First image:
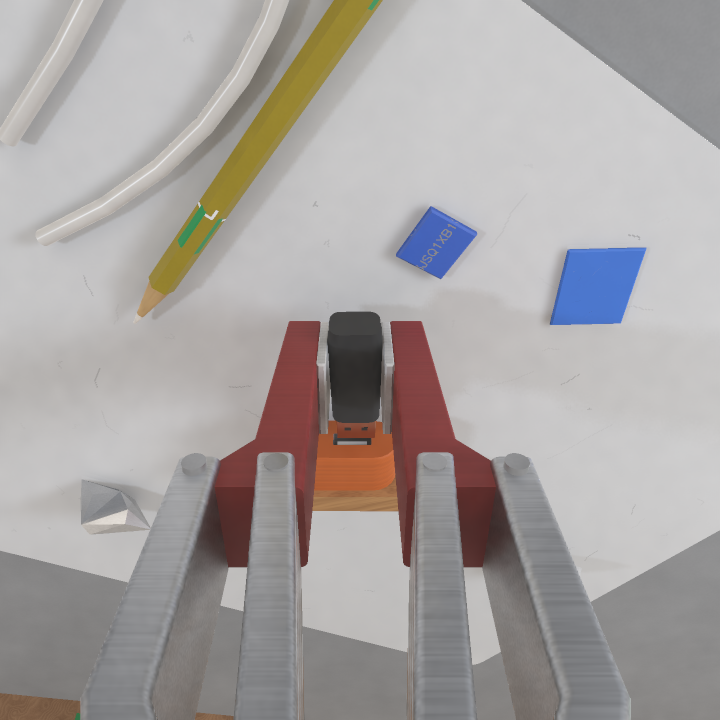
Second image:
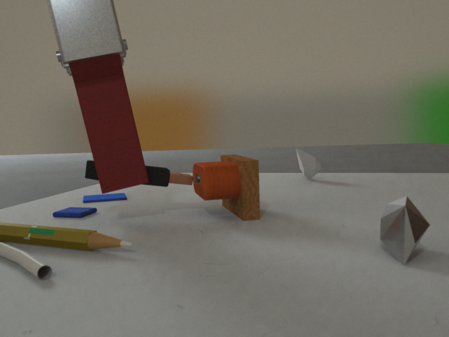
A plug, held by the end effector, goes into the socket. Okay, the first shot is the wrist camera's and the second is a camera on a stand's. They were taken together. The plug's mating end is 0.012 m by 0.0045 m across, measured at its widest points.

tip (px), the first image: (356, 432)
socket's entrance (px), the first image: (352, 439)
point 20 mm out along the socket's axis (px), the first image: (352, 395)
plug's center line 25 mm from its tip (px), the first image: (355, 386)
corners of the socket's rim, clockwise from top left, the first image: (333, 433), (371, 433), (371, 445), (333, 445)
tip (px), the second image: (190, 179)
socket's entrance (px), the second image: (197, 179)
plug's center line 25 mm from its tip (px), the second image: (141, 174)
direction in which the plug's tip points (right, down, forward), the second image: [0.96, 0.10, 0.25]
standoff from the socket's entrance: 3.4 mm
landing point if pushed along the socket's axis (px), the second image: (197, 179)
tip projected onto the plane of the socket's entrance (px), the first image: (356, 439)
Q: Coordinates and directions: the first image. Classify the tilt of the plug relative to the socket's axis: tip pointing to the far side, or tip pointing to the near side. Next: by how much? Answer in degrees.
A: 9° to the far side
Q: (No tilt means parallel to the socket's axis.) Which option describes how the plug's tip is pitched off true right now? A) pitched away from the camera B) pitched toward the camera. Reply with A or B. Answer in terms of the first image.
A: A
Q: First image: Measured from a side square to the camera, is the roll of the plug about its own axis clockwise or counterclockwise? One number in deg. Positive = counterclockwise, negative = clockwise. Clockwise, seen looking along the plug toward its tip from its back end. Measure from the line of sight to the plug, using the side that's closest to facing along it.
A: -1
